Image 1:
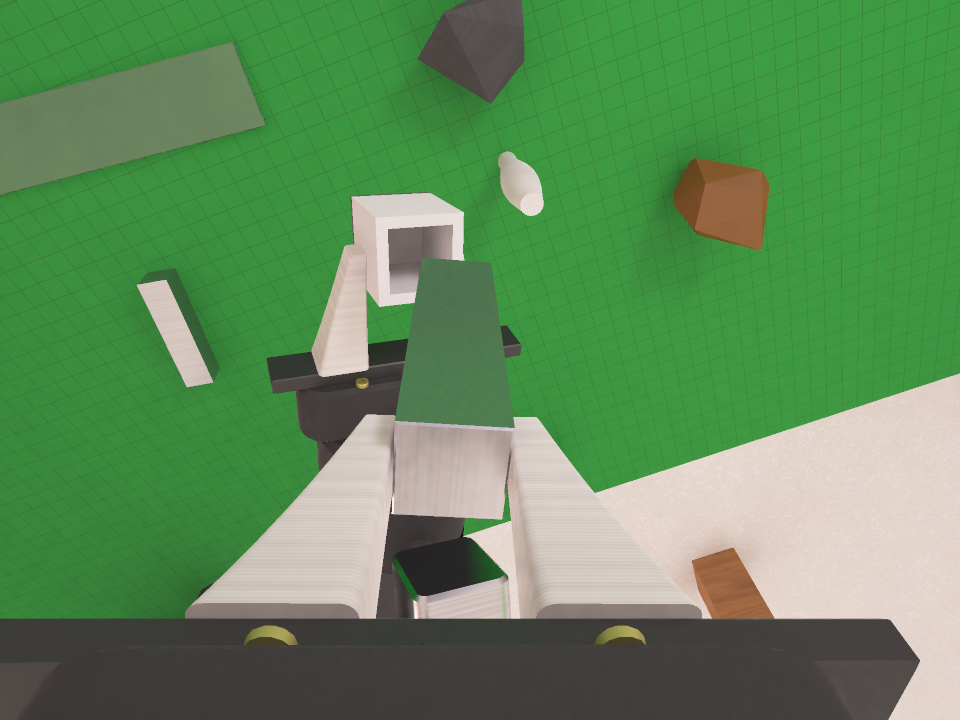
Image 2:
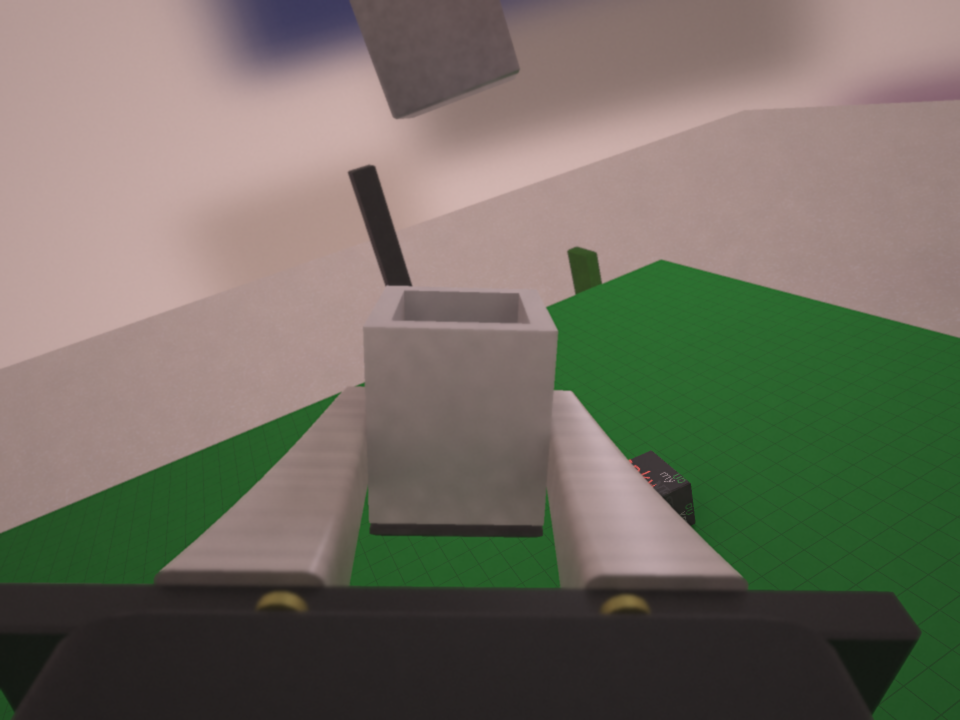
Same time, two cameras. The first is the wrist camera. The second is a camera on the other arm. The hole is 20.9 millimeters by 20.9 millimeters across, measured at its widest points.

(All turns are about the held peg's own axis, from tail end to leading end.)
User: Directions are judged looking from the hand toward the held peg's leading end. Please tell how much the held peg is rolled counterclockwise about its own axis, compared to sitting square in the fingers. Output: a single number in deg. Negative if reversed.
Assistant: -3

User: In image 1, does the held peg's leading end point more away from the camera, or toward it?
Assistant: away
